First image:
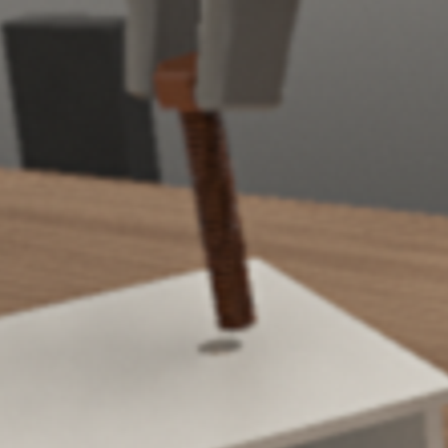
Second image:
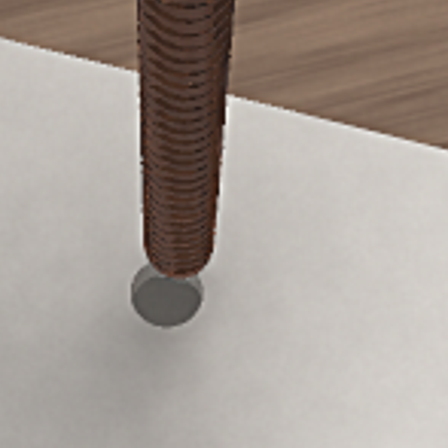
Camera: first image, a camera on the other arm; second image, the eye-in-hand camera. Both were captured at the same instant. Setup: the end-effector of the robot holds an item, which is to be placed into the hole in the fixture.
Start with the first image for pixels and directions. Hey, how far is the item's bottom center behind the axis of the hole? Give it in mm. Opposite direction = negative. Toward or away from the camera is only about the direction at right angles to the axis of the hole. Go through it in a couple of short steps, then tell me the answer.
The first image: bottom at [237, 324], hole at [220, 346]
The second image: bottom at [178, 245], hole at [166, 292]
Let g be the gap along the axis, d the offset away from the first image's camera, and s the offset to the right in the first image
s ≈ 3.5 mm
In the first image it looks 3.6 mm out along the axis: 0.94 g + 0.35 d = 3.6
In the second image it looks 1.5 mm across the axis (right is positive): -0.8 d + 0.6 s = 1.5
Solving: g = 3.6 mm, d = 0.8 mm
So: 0.8
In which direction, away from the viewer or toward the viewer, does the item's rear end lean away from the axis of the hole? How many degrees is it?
4° toward
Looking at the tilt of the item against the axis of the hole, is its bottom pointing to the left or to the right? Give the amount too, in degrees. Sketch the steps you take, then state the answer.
Bottom at [237, 324]
30 mm back along its center line: [210, 169]
If it were straight, that would be at [218, 164]
The difference has a component of 9.2 px to the left
At about 5.76 px/mm, that's 9.2 / 5.76 = 1.6 mm
Its rear end leans asin(1.6 / 30) = 3° that way, so its bottom points to the right
So: 3° right
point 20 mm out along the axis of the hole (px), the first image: [207, 241]
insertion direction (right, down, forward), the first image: [0.11, 0.95, 0.30]
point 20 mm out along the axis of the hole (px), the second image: [162, 167]
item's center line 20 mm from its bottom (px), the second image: [182, 124]
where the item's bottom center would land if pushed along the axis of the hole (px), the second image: [179, 265]
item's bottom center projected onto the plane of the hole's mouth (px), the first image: [239, 342]
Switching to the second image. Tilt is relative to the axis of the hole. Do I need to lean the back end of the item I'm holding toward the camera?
No.
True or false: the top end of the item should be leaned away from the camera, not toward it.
True
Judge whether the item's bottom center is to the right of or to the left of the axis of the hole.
right
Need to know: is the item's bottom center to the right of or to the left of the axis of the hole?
right
